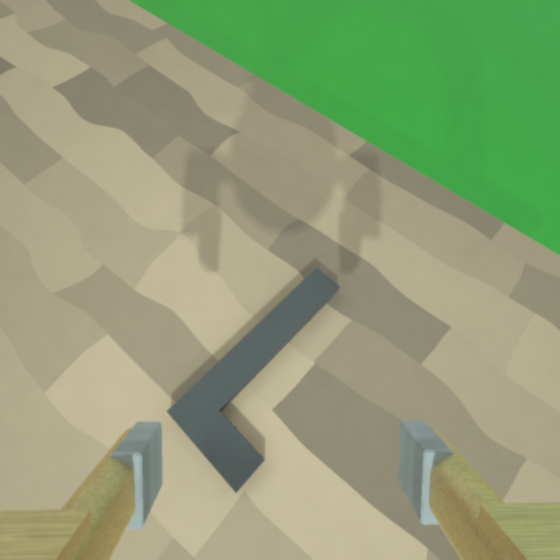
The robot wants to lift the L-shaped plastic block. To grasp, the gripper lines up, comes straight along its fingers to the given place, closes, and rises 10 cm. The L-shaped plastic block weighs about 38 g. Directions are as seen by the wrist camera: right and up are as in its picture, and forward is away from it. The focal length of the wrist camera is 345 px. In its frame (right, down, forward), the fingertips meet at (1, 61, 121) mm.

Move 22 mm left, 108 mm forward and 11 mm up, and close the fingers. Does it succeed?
No
